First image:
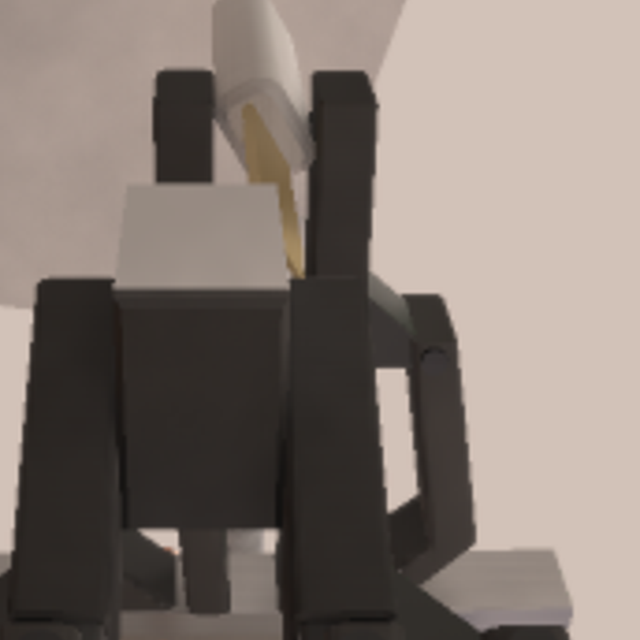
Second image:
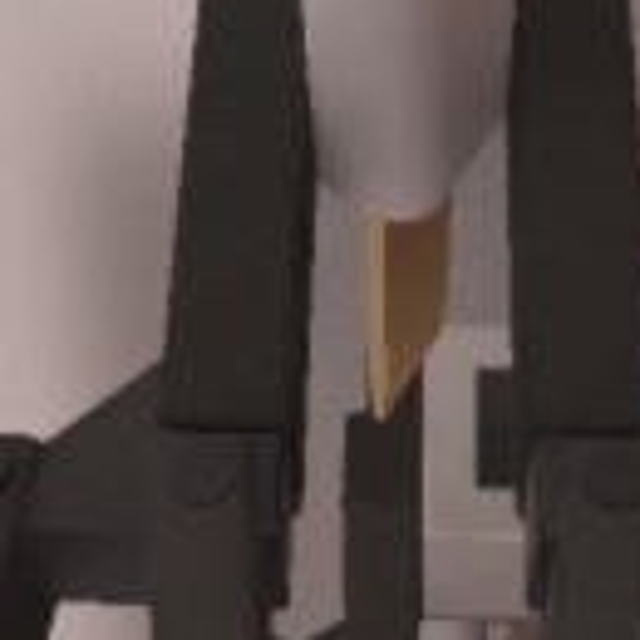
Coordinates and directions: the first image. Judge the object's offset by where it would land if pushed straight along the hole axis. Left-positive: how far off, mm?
-9.6 mm
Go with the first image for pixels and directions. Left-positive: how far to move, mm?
9.6 mm
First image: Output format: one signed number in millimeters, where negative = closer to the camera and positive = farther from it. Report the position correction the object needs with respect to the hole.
-4.2
